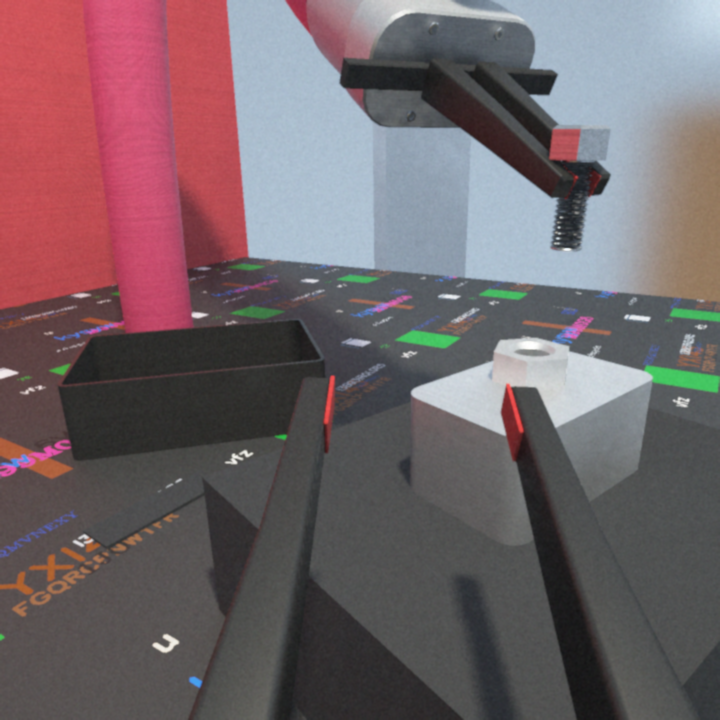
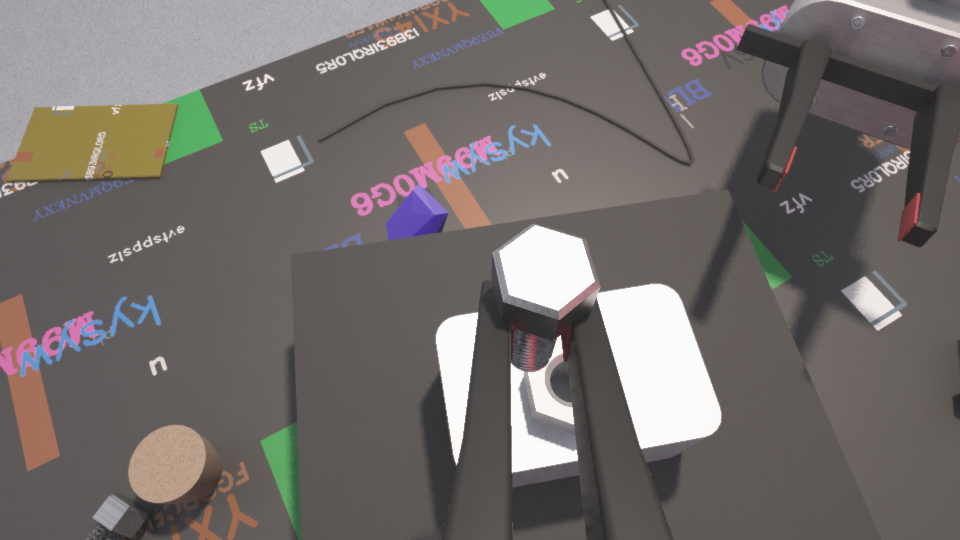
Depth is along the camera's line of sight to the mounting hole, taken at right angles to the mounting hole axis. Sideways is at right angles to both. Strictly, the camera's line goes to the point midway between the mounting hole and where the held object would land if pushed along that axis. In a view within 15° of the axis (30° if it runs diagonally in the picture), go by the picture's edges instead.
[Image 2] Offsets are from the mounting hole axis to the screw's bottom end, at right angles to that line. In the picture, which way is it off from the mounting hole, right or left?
left

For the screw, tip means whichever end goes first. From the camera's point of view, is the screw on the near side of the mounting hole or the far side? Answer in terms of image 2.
The near side.

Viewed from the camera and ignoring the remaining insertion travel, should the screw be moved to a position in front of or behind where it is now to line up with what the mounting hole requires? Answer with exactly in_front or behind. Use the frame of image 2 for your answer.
behind

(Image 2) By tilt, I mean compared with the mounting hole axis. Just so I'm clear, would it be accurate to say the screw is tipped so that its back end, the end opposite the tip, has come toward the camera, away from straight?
No

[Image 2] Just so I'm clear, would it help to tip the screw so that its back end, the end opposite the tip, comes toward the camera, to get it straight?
Yes

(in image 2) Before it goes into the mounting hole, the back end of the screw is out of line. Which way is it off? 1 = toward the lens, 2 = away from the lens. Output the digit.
2
